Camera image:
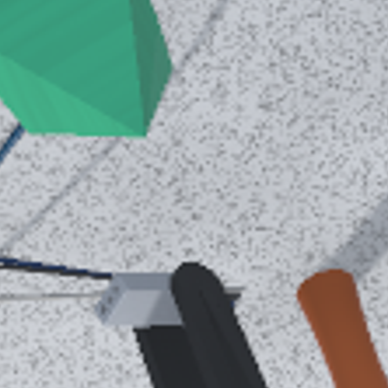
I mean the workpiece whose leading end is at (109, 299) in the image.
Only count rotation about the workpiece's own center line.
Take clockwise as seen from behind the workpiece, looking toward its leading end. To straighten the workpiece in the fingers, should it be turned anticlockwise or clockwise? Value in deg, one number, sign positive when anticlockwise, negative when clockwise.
6

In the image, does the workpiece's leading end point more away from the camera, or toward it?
Toward
